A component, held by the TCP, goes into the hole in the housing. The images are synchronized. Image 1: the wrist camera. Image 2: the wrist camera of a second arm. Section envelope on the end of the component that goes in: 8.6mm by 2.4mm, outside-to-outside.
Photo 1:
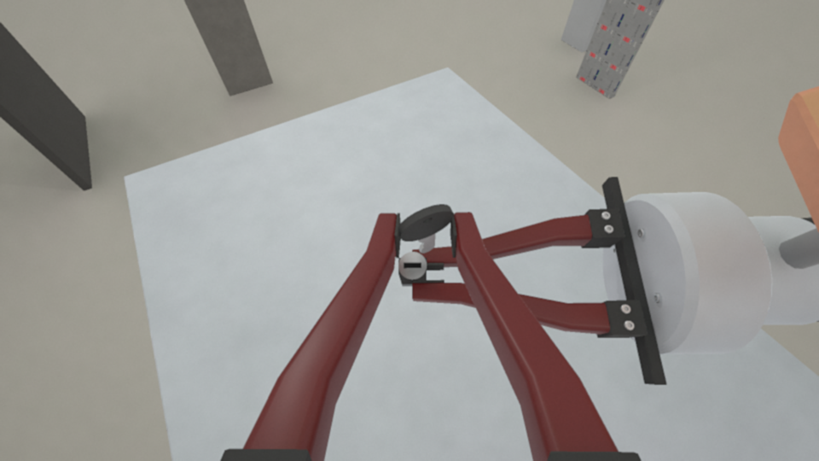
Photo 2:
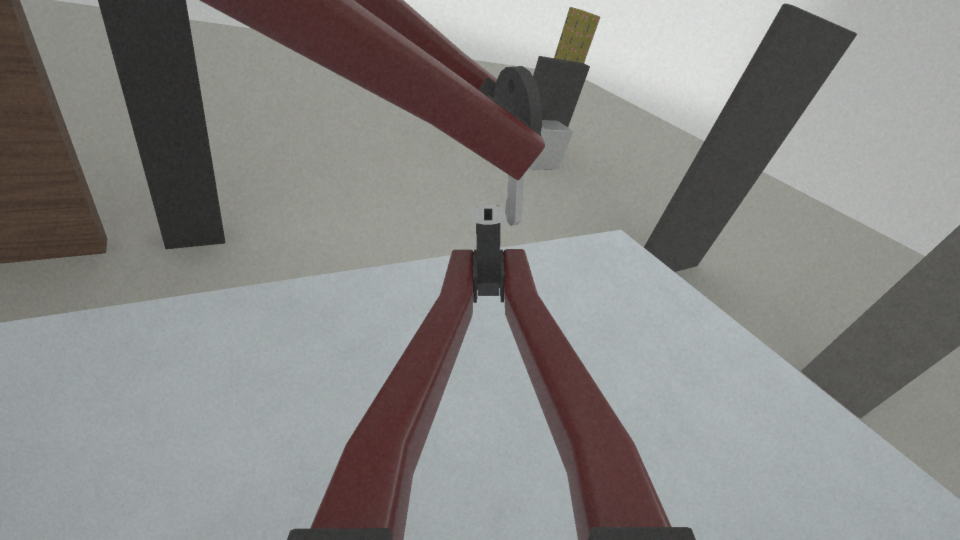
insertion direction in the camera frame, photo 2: [0.01, 0.82, 0.58]
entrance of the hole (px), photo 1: (412, 265)
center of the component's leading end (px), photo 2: (512, 223)

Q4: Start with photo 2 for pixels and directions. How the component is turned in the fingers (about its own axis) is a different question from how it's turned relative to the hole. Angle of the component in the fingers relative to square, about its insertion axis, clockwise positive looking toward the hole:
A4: -23°

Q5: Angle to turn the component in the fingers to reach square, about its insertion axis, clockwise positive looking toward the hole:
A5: +23°

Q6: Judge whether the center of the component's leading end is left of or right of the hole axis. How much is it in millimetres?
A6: 8.5 mm right

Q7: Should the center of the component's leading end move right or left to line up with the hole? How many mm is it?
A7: 8.5 mm left
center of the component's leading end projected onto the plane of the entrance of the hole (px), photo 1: (426, 250)
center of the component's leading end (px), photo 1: (426, 249)
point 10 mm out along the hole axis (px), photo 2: (487, 188)
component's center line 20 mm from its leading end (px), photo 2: (514, 167)

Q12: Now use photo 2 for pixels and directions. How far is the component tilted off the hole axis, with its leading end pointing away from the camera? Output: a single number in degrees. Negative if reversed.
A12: 0

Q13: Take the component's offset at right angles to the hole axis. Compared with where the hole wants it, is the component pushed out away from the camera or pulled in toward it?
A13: Pulled in

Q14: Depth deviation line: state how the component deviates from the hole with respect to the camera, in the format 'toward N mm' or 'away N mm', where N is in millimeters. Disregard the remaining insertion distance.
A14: toward 6.8 mm
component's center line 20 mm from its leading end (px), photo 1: (426, 236)
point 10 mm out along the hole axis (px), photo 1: (411, 259)

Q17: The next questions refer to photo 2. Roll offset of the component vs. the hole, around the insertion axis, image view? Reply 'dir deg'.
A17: ccw 23
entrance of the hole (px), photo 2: (488, 214)
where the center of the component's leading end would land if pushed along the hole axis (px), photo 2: (512, 224)

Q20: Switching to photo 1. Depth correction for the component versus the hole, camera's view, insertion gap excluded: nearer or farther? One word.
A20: nearer

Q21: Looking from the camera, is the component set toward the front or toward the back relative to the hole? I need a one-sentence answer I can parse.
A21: It is set toward the back.
